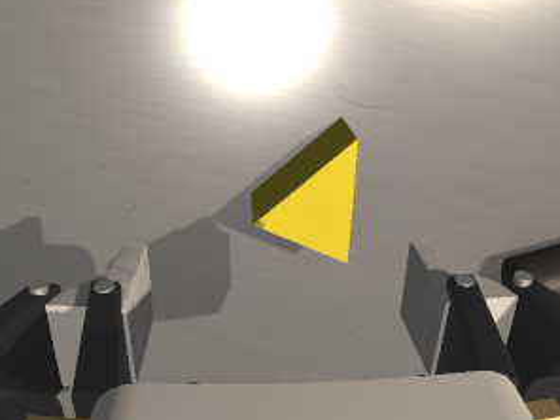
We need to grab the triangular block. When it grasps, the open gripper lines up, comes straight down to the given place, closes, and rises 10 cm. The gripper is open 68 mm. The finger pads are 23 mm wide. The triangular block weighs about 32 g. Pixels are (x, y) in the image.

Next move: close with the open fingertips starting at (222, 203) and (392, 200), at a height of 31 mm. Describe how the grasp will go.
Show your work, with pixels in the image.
Way in: clear.
The fingers overlap it by 4 mm from their tips.
Width at the pads: 38 mm
Once gripped, the pads press on it head-on.
Weight: about 32 g
Center of mass: (314, 194), 4 mm horizontally from the middle of where it's gripped
The pads can hold that.
Answer: It's held firmly, and lifts cleanly.
